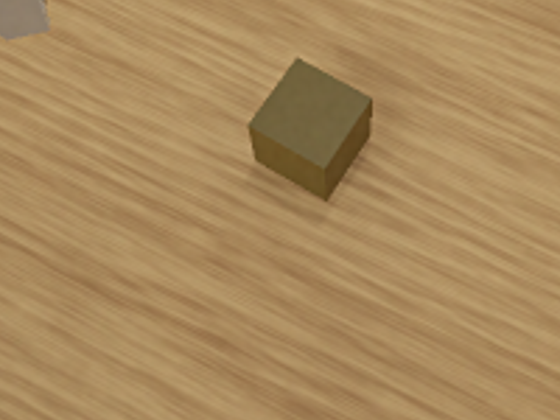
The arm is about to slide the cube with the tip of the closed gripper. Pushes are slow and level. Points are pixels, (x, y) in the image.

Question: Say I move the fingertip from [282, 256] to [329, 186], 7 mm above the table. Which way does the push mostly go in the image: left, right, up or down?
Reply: up

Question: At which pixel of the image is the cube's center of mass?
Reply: [311, 130]

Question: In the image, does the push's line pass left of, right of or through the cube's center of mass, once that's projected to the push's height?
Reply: Right of it

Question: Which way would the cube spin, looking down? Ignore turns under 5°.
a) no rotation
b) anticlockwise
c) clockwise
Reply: b
